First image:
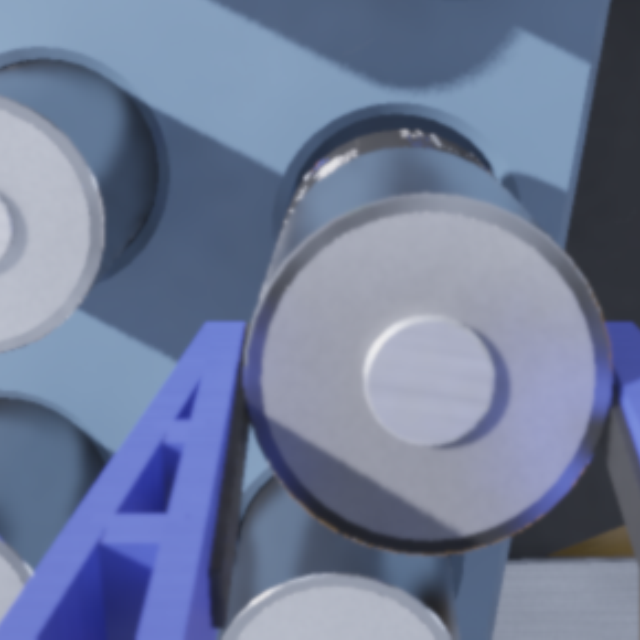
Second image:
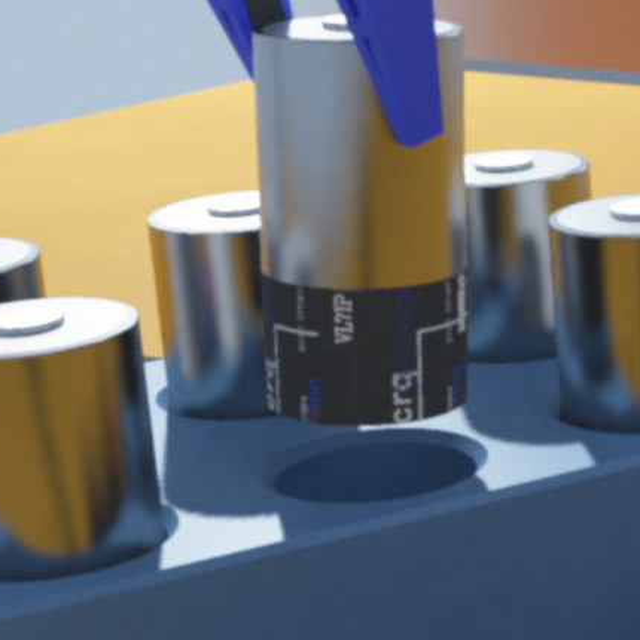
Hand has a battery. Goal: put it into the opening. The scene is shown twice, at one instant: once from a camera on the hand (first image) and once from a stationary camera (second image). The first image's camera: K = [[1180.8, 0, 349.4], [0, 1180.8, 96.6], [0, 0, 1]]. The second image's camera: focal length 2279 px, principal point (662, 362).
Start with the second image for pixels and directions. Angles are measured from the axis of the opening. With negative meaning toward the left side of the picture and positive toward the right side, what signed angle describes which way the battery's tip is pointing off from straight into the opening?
-4°
